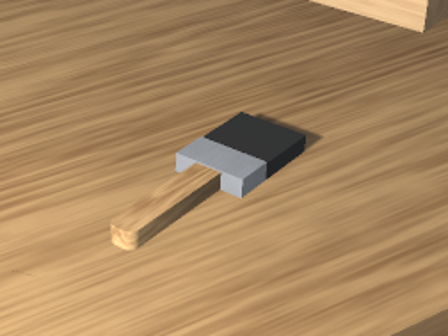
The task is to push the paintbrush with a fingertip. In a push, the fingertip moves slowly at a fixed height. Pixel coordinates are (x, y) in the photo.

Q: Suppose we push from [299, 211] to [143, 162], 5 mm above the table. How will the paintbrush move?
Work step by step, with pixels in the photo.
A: In the photo, it goes mostly left.
The center of mass is at [215, 170].
The push's line passes below the center of mass.
Pushing left, below the center of mass, turns it clockwise.
Answer: It slides, and turns clockwise by about 50° (seen from above).
